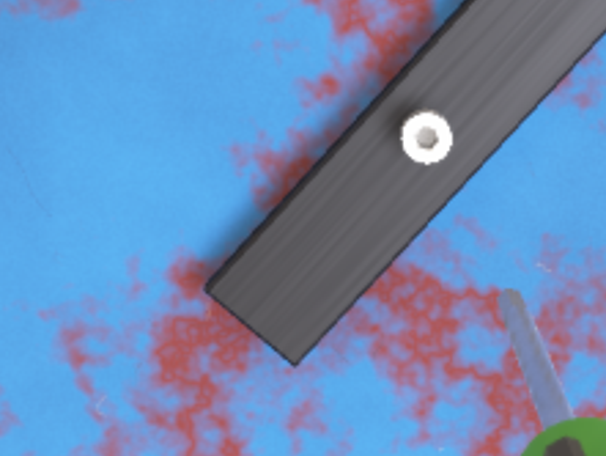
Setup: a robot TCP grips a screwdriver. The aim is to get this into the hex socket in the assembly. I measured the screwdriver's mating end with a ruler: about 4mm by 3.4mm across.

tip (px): [510, 300]
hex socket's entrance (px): [426, 138]
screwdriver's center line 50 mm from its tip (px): [554, 410]
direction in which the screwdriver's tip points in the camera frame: [-0.20, -0.37, 0.91]

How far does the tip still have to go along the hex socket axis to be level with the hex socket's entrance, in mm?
Can't tell exactly from nearly end-on: about 76 to 116 mm. A side view would settle it.
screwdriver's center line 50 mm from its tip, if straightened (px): [540, 400]
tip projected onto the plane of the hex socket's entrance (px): [476, 187]

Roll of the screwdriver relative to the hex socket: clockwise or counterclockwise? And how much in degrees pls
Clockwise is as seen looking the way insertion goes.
Hard to tell from this view: probably between 18° clockwise and 10° counterclockwise. A closer look or another angle would help.

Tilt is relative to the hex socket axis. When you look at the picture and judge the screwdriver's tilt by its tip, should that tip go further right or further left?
The tip should go further right.

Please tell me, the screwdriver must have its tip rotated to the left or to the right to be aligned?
To the right.

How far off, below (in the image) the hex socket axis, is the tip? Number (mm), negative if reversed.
+8.8

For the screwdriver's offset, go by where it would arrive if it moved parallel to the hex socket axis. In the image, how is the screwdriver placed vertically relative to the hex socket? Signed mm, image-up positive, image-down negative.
-8.8 mm

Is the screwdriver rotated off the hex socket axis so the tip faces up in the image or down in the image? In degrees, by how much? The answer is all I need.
up, 2°
